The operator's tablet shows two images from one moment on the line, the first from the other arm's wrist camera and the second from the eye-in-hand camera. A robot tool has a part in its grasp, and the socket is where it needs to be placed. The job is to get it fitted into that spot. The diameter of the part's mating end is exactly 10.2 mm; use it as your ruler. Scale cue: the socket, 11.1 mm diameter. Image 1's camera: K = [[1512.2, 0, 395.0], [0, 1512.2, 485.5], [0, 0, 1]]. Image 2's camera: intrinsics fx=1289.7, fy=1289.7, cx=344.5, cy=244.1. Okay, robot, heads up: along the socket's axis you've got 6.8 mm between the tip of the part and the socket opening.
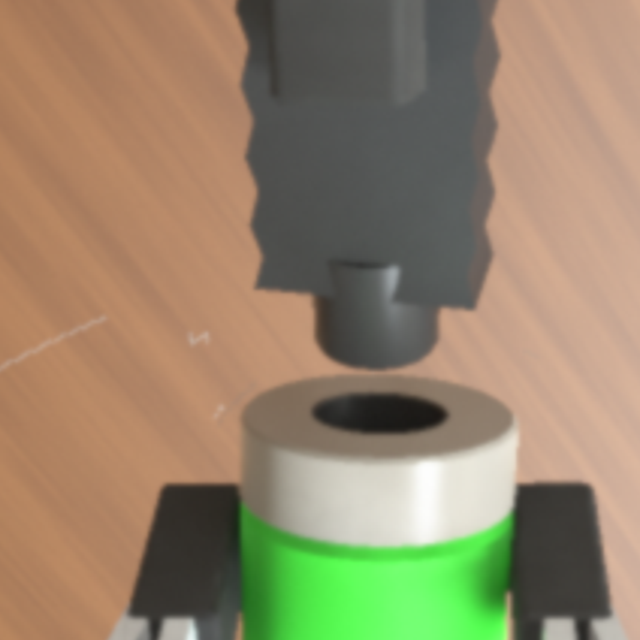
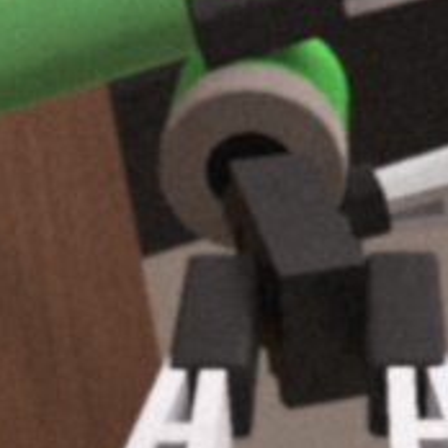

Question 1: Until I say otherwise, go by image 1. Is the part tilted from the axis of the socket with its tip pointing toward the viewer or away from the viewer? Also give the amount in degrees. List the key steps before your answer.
If it were straight, the part would be seen about 75° from end-on
It's seen about 59° from end-on
Its rear end leans 75 - 59 = 16° toward the viewer, so its tip points away from the viewer
Final answer: 16° away

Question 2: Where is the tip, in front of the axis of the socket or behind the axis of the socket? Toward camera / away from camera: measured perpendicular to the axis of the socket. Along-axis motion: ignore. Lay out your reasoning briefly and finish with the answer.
Image 1: tip at (377, 339), socket at (379, 412)
Image 2: tip at (262, 200), socket at (251, 173)
Let g be the gap along the axis, d the offset away from image 1's camera, and s the offset to the right in image 1
s ≈ -0.4 mm
In image 1 it looks 6.0 mm out along the axis: 0.95 g + 0.31 d = 6.0
In image 2 it looks 1.8 mm across the axis (right is positive): -0.92 d - 0.38 s = 1.8
Solving: g = 6.9 mm, d = -1.8 mm
Final answer: In front
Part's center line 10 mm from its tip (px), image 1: (375, 228)
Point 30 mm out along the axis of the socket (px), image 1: (390, 43)
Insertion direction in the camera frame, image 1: [-0.03, 0.93, 0.36]
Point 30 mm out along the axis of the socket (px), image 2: (232, 307)
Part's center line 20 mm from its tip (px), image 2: (301, 283)
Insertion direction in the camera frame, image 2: [0.01, -0.51, 0.86]
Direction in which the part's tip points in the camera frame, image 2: [-0.26, -0.47, 0.84]
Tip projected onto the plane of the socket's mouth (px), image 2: (266, 173)
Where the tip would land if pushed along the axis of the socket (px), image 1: (374, 419)
